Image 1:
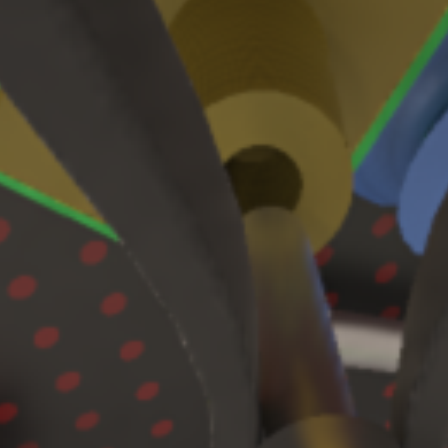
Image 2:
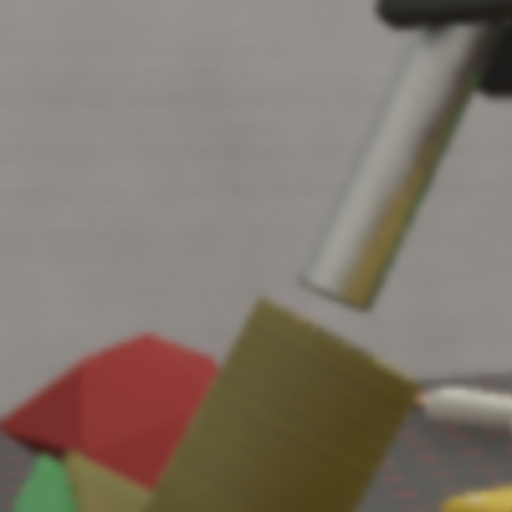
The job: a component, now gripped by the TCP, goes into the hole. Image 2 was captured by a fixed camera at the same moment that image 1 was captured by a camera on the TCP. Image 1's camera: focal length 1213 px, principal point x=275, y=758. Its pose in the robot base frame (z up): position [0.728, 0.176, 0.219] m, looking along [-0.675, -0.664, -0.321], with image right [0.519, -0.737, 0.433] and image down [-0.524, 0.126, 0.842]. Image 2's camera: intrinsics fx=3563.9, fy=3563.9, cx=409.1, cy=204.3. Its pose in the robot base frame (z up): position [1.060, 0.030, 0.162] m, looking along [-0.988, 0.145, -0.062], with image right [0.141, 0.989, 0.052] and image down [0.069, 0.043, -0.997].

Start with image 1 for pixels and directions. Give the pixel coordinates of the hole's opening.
x=259, y=187
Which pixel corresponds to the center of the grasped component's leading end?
x=267, y=242
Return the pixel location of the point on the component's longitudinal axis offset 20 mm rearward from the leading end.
x=293, y=353
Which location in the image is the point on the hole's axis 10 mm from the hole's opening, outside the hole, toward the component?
x=265, y=238
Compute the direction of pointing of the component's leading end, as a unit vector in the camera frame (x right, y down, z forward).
[-0.14, -0.81, 0.57]
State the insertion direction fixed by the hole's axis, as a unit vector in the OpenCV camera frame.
[-0.07, -0.81, 0.58]
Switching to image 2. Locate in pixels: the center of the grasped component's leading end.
x=332, y=297
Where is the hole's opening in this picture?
x=341, y=340
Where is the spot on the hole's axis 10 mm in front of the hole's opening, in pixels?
x=384, y=261
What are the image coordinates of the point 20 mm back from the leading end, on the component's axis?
x=408, y=135
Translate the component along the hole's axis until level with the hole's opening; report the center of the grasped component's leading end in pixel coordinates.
x=316, y=326
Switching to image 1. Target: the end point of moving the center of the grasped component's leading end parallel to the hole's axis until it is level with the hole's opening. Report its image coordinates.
x=265, y=224
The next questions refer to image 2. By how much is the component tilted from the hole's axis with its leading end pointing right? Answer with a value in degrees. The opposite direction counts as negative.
3
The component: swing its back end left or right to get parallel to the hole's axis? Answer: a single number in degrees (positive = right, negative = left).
3
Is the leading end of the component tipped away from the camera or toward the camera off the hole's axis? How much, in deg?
2 degrees away
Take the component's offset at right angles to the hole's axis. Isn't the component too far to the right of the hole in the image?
No
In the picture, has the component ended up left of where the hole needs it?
Yes
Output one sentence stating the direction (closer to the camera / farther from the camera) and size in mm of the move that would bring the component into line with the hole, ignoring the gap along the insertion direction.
Move it 3.0 mm closer to the camera.
